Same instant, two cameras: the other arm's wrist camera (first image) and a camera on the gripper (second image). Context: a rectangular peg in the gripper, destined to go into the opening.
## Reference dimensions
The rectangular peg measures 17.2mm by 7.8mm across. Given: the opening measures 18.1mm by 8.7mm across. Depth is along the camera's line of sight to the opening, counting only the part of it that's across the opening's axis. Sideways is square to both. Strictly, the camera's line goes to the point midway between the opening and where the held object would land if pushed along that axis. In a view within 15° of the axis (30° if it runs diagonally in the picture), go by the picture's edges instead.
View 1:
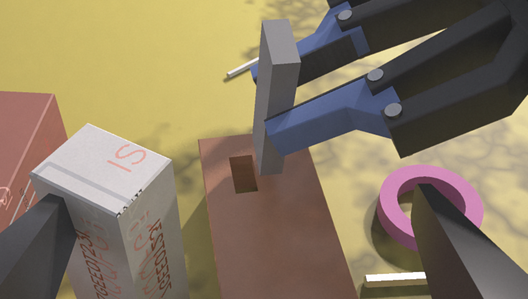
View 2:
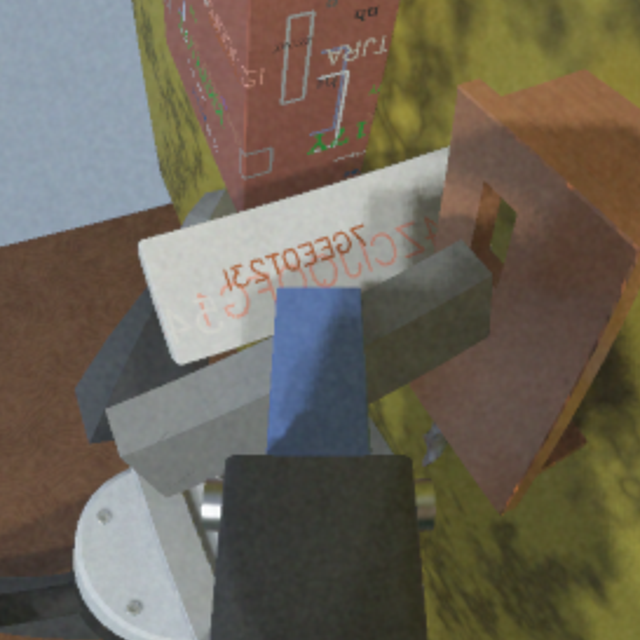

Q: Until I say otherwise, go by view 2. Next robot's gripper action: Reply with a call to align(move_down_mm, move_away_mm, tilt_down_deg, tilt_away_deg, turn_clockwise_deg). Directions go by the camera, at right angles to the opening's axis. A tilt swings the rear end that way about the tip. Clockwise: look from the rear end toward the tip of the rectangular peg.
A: align(-6.8, 4.4, -6, -8, 0)
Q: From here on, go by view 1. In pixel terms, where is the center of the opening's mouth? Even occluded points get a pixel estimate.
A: (244, 173)
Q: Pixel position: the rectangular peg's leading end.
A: (266, 154)
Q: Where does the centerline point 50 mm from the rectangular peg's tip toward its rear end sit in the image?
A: (279, 53)
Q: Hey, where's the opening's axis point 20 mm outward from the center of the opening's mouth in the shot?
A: (243, 133)
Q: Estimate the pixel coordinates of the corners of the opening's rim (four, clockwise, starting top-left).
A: (228, 157), (251, 154), (260, 190), (235, 193)
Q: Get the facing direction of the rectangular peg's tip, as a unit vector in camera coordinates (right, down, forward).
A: [-0.07, 0.57, 0.82]
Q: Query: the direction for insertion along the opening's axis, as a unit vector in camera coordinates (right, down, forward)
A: [-0.02, 0.71, 0.71]
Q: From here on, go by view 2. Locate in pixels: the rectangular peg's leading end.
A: (476, 290)
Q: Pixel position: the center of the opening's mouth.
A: (491, 236)
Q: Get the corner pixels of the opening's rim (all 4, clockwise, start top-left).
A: (484, 179), (517, 213), (496, 290), (468, 256)
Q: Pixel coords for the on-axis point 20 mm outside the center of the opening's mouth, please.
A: (384, 280)
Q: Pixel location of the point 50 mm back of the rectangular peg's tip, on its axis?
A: (168, 443)
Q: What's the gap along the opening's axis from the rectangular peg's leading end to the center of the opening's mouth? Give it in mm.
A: 8.7 mm
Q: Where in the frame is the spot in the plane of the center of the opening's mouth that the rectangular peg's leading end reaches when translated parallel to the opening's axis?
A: (520, 269)
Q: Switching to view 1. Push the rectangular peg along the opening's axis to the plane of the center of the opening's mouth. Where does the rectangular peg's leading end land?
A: (266, 171)
